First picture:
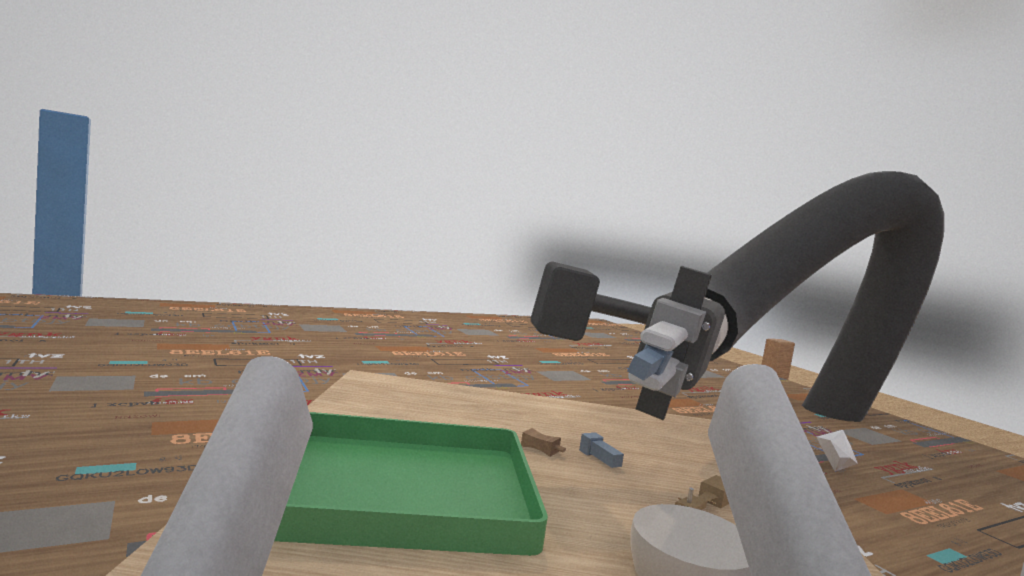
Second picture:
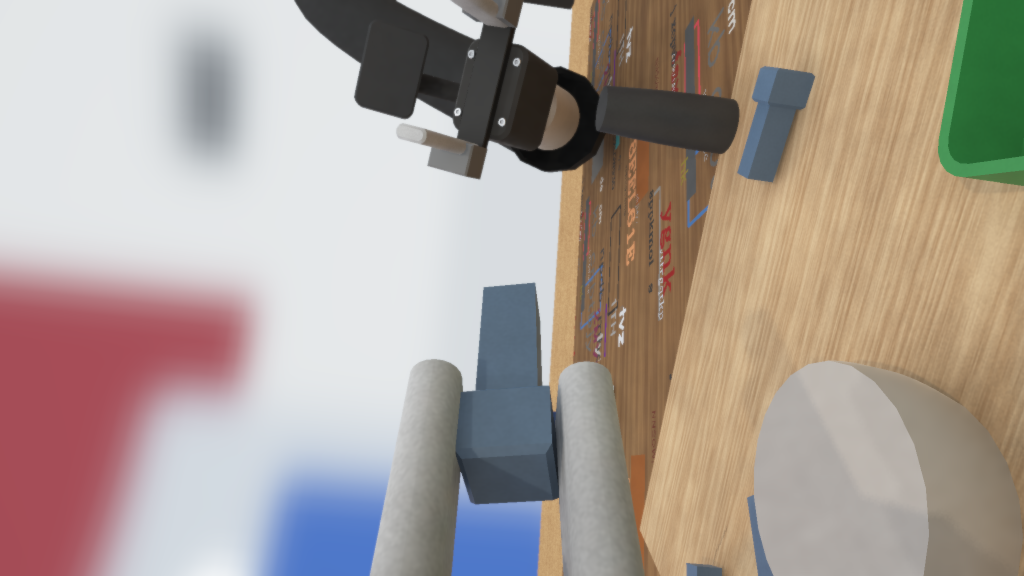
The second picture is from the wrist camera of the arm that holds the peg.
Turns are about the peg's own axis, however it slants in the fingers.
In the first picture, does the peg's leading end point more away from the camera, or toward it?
Toward

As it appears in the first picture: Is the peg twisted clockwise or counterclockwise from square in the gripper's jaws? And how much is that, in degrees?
Clockwise, 8 degrees
